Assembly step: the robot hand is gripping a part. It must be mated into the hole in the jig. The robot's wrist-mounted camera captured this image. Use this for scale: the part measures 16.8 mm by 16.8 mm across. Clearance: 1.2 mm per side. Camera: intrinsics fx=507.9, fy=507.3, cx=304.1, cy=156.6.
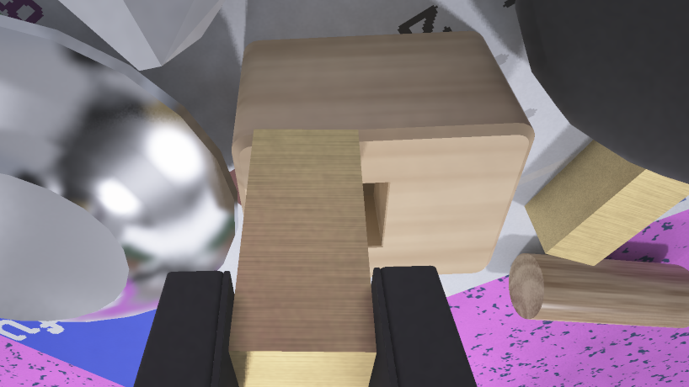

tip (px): (306, 164)
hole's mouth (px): (336, 218)
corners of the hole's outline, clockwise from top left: (284, 187), (388, 183), (381, 246), (290, 250)
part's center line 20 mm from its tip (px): (304, 265)
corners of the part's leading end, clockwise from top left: (253, 129), (358, 129), (351, 194), (261, 194)
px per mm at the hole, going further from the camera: 3.3
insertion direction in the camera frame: [-0.02, -0.68, 0.73]
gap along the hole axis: 1.1 mm
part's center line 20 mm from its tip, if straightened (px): (309, 259)
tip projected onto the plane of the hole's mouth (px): (306, 159)
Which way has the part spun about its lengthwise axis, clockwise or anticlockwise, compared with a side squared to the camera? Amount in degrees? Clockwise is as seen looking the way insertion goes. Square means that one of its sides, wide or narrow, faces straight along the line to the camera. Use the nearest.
1° anticlockwise
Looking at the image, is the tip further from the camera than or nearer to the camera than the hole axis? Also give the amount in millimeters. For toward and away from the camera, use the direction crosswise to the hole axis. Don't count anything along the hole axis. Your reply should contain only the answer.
16.6 mm nearer
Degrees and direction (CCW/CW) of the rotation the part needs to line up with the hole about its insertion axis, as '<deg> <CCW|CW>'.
2 CCW
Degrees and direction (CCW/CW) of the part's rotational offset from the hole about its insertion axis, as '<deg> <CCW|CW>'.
2 CW
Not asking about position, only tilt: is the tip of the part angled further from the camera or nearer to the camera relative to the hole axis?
nearer
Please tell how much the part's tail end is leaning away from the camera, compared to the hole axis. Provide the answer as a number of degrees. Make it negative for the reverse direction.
4
